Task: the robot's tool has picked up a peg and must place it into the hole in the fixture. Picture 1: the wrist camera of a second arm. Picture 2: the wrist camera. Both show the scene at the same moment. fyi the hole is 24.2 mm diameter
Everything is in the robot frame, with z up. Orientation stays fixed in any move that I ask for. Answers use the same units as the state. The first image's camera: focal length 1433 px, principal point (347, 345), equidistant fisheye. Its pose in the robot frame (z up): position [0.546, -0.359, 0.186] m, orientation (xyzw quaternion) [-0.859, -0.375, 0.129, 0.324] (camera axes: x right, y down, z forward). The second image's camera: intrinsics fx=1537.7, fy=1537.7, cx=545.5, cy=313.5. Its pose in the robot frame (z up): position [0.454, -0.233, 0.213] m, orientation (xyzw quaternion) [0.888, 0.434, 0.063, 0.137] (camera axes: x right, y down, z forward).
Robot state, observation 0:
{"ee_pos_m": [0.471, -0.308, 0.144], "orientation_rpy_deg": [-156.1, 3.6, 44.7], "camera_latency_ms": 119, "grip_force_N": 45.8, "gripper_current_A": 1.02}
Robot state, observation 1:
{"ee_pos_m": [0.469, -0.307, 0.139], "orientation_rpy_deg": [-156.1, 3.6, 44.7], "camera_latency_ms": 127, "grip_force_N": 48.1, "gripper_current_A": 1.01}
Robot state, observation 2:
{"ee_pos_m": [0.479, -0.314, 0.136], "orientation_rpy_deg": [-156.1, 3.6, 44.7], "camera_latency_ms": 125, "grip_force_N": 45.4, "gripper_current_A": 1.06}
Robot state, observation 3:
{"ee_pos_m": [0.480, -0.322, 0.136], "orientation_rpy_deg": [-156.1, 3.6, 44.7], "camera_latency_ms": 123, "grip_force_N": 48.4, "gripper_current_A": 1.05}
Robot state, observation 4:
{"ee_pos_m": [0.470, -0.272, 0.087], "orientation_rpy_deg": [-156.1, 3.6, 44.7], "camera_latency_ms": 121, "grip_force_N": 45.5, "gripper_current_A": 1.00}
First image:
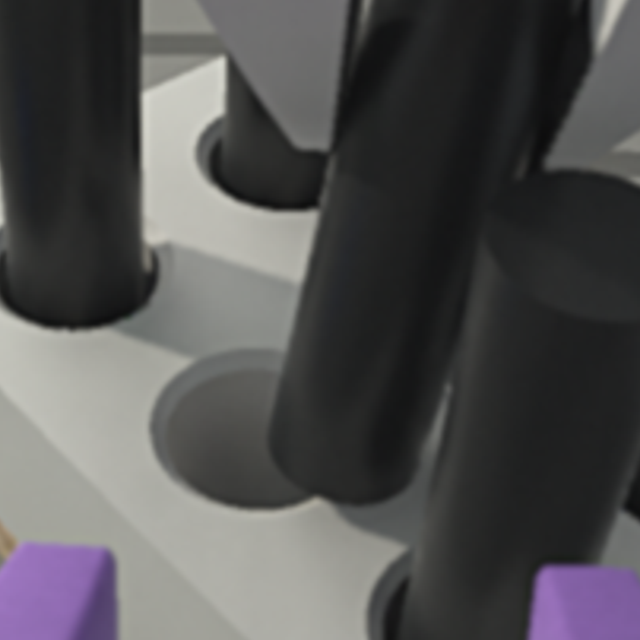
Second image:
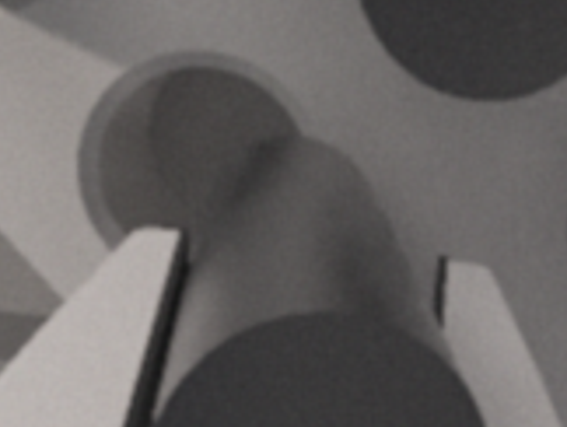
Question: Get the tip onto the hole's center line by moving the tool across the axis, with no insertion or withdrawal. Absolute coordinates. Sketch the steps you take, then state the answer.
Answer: Now at [0.470, -0.272, 0.087]
Move by [-0.010, -0.005, 0.000]
x: 0.470 - 0.010 = 0.460
y: -0.272 - 0.005 = -0.277
z: 0.087 + 0.000 = 0.087
Answer: [0.460, -0.277, 0.087]
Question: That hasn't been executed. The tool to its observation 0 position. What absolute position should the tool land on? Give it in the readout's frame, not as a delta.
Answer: [0.471, -0.308, 0.144]
